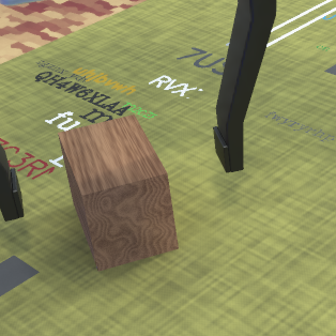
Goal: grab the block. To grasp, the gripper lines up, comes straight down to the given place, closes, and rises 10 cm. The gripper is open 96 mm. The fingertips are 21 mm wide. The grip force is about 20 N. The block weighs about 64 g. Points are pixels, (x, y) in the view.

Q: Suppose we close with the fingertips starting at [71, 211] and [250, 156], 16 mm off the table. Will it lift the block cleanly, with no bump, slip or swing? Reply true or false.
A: true
